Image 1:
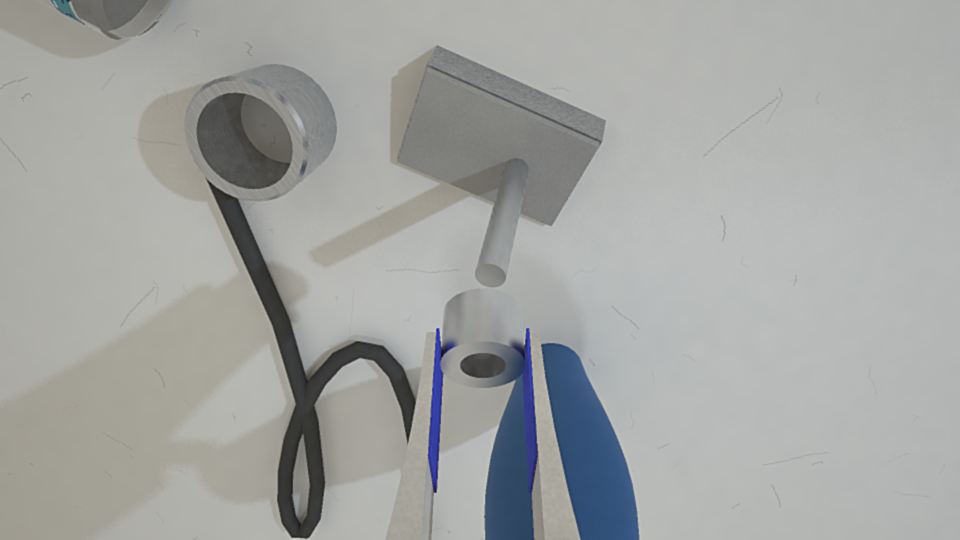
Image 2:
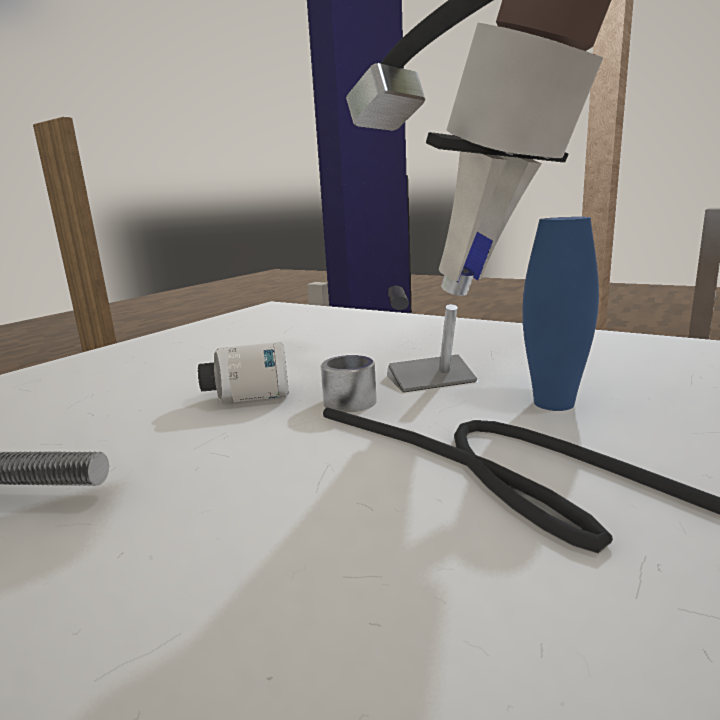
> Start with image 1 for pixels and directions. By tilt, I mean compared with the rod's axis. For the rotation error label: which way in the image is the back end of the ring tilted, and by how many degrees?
Right, 11°
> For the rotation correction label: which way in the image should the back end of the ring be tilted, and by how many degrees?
Left, 11°
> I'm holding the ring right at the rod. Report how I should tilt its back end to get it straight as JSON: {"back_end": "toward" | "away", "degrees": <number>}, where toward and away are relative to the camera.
{"back_end": "toward", "degrees": 5}
